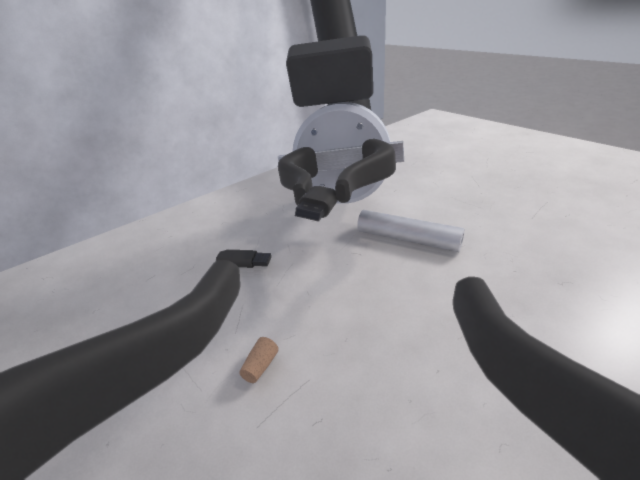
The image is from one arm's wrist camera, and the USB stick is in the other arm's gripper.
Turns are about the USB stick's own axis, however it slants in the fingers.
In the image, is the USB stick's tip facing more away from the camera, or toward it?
Toward
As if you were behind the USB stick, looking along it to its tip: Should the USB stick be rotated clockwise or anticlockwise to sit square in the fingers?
Clockwise
